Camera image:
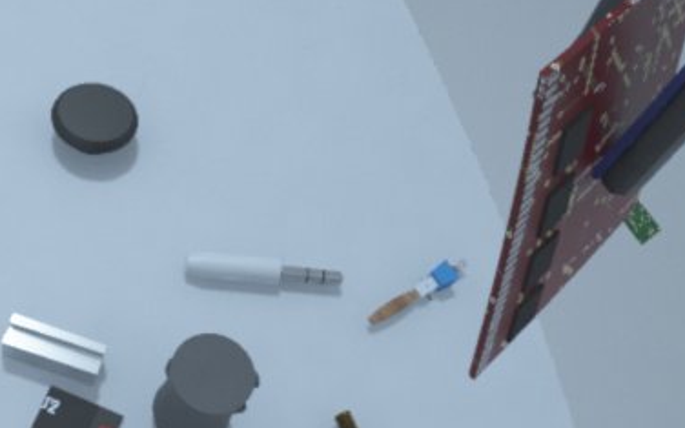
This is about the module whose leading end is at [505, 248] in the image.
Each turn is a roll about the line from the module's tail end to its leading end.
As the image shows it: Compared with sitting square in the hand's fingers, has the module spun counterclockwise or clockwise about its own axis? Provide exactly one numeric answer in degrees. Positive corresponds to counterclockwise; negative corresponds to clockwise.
18
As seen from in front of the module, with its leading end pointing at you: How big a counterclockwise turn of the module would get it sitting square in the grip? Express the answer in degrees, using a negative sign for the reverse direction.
-18
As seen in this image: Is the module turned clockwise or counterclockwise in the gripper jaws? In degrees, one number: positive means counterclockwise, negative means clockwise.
18
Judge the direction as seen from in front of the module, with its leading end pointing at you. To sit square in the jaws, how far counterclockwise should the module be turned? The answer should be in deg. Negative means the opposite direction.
-18
